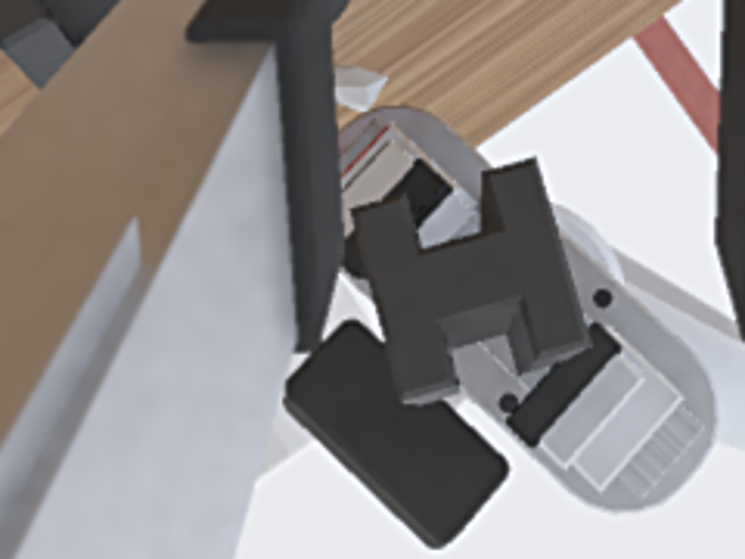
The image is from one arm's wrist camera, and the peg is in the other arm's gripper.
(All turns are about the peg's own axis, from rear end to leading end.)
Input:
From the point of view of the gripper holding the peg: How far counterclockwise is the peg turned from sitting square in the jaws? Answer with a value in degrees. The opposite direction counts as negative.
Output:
31.0
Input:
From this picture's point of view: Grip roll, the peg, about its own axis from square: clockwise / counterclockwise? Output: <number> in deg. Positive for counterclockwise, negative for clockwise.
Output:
-31.0
